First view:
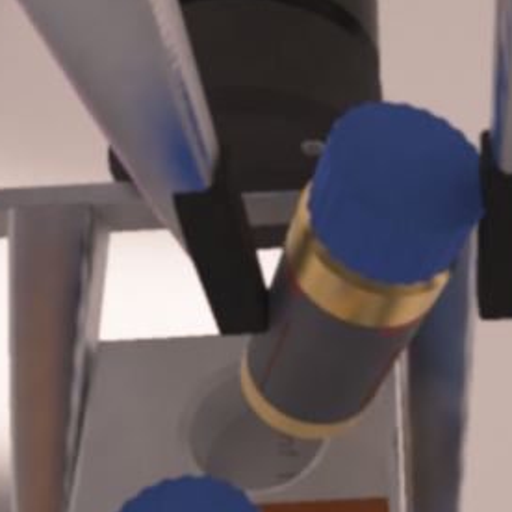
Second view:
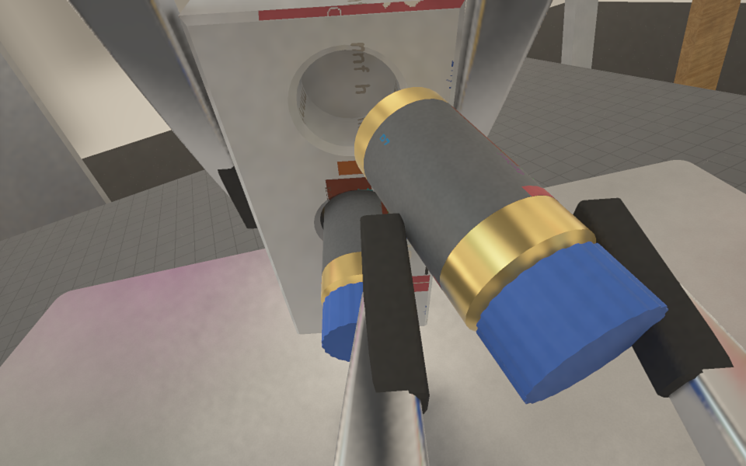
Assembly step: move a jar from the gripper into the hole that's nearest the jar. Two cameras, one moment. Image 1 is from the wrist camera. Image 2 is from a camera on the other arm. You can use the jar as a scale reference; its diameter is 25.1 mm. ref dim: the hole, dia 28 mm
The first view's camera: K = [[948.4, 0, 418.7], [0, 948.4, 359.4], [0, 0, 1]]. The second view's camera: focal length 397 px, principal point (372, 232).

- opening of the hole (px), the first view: (256, 423)
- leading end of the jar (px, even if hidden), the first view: (304, 383)
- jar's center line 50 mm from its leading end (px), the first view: (385, 219)
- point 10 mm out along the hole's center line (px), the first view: (246, 398)
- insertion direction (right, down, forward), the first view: [0.03, 0.54, 0.84]
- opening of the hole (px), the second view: (349, 106)
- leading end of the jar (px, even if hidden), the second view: (399, 133)
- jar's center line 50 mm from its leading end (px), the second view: (538, 294)
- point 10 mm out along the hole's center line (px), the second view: (350, 127)
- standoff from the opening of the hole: 14.1 mm
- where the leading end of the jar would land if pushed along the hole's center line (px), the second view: (394, 103)
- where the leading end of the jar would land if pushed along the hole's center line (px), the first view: (314, 419)
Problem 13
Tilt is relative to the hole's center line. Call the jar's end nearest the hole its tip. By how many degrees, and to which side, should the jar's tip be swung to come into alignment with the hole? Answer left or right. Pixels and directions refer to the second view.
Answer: 21 degrees, right
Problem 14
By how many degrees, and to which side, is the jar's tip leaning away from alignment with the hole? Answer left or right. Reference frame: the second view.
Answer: 21 degrees, left
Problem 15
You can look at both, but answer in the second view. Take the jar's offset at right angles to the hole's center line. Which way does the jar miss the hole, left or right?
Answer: right
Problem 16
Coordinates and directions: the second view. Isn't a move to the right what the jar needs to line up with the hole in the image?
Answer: No
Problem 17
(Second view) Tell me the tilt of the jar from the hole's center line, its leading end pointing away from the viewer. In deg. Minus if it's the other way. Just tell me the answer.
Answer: -2
